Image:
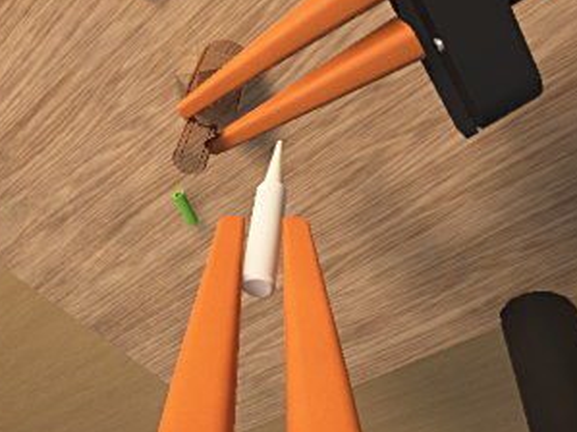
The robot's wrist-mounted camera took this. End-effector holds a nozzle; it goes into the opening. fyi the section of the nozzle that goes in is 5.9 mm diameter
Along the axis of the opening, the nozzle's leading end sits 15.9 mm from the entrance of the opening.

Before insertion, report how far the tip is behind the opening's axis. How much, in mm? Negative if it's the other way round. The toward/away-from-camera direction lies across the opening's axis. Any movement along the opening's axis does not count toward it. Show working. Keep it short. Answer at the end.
Tip at (279, 141), opening at (189, 160)
Gap along the axis ≈ 15.9 mm
Pushed straight in, it lands at (283, 116)
Its miss has a component of 67.6 px toward the viewer
Scale that way ≈ 2.23 px/mm
Offset = 67.6 / 2.23 = 30.3 mm
Answer: -30.3

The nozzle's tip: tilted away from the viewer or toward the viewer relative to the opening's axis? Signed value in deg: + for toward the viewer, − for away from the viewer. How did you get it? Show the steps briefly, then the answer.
If it were straight, the nozzle would be seen about 35° from end-on
It's seen about 35° from end-on
Its tail end leans 35 - 35 = 0°
Answer: 0
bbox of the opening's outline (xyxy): [179, 152, 199, 169]
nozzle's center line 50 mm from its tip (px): (262, 251)
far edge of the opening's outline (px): (187, 168)
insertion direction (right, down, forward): [0.13, -0.55, 0.83]
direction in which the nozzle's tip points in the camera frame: [0.13, -0.55, 0.83]
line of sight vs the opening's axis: 39°
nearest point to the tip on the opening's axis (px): (179, 187)
